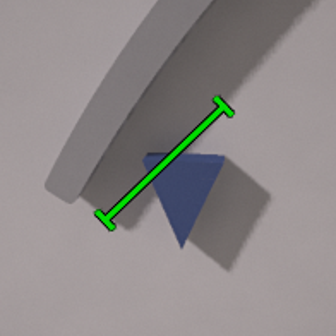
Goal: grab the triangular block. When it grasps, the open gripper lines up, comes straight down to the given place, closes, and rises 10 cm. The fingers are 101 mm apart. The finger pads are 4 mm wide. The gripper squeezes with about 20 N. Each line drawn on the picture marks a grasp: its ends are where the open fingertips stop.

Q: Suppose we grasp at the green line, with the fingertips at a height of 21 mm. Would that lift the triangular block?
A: No.
